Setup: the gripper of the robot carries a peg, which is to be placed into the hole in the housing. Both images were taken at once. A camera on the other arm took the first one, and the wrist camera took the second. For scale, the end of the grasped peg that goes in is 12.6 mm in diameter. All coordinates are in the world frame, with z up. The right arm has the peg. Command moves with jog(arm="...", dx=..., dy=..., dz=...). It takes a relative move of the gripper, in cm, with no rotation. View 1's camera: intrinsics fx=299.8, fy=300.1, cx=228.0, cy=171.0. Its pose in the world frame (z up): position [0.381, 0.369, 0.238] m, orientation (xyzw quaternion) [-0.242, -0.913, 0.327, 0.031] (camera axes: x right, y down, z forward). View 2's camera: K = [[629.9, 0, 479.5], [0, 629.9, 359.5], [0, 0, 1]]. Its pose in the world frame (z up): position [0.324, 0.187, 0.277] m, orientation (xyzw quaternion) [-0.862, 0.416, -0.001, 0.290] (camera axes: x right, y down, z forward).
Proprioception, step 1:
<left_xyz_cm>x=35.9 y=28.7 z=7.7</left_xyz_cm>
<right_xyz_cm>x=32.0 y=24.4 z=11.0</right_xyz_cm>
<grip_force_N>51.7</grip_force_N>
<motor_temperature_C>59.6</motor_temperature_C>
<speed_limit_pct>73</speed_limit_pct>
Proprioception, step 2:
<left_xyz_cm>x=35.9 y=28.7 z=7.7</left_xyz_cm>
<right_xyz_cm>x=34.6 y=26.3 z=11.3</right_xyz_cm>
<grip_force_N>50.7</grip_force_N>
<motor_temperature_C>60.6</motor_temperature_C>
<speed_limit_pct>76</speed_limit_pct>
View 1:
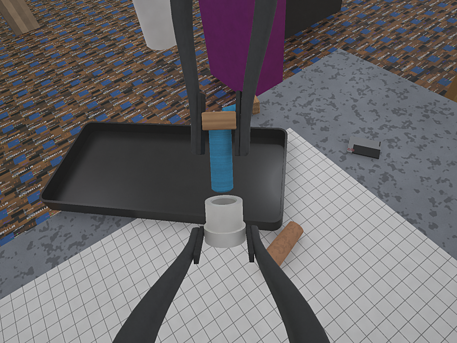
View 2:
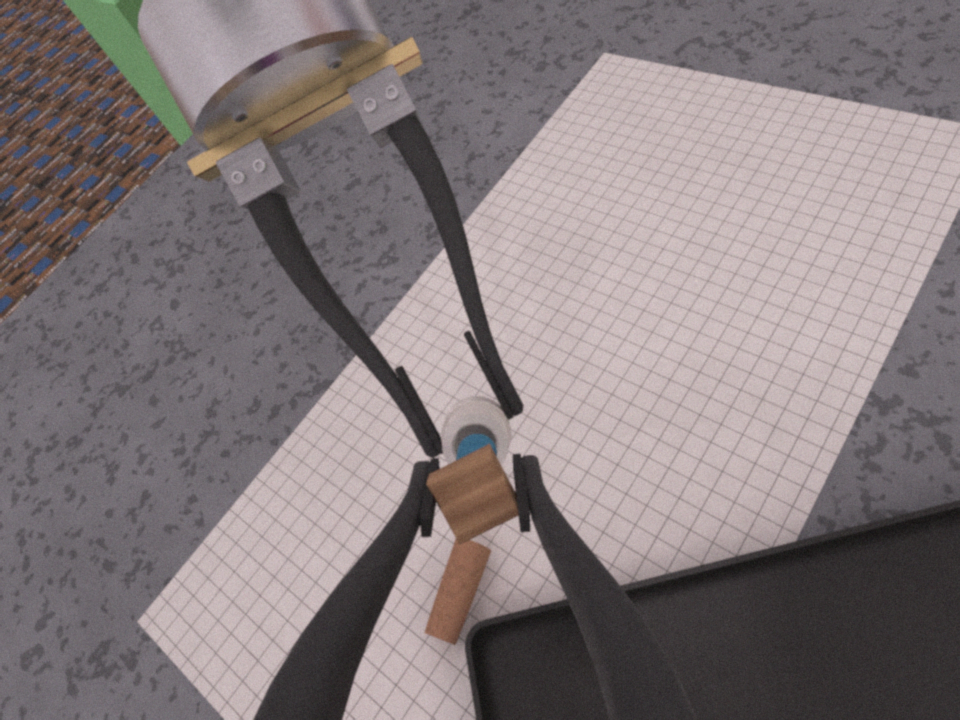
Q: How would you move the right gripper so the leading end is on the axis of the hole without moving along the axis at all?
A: jog(arm="right", dx=0.0, dy=0.1, dz=0.0)
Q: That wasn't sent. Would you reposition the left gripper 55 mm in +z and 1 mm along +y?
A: jog(arm="left", dx=0.0, dy=0.1, dz=5.5)
